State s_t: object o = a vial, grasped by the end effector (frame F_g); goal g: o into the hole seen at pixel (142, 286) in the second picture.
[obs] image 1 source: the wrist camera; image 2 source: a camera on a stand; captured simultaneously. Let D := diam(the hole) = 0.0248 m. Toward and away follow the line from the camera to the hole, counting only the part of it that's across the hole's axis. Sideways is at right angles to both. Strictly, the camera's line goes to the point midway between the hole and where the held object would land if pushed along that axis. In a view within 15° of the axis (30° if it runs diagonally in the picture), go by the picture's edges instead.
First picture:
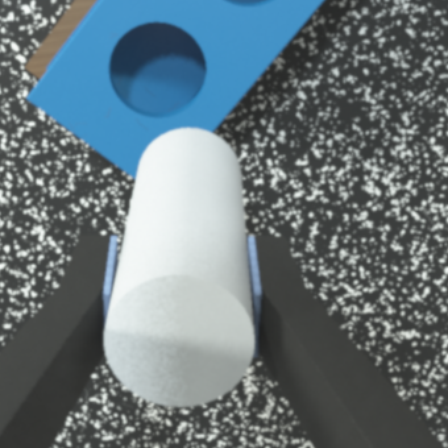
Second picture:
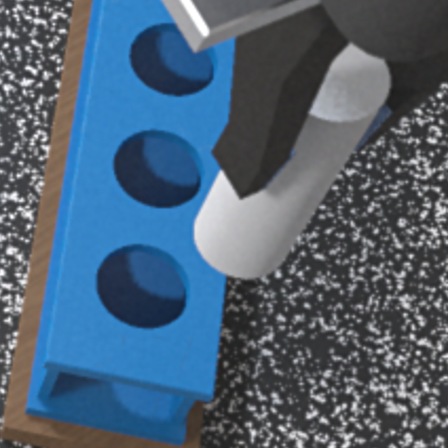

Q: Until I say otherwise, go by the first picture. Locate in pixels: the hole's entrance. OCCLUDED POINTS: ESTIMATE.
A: x=157, y=70
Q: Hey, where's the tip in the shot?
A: x=189, y=176
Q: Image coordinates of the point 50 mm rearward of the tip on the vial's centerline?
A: x=183, y=277
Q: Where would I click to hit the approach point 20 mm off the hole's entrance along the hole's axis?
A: x=153, y=91
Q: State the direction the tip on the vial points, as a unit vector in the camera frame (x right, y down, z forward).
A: [0.01, -0.36, 0.93]
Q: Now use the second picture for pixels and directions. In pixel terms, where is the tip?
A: x=240, y=238
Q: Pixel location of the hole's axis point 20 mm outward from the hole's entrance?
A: x=159, y=251
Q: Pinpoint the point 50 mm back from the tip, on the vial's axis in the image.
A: x=301, y=130
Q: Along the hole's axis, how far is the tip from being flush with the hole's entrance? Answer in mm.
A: 42 mm
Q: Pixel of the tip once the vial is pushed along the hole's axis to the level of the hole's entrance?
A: x=198, y=312
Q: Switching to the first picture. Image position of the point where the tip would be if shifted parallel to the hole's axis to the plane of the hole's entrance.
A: x=193, y=119
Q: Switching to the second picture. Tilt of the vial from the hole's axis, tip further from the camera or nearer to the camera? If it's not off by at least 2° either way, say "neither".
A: neither
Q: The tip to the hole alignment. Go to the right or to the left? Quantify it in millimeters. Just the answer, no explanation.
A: left, 16 mm
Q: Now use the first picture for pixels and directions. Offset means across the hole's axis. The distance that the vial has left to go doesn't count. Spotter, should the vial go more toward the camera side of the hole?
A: Yes
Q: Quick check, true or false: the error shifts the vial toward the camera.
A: False
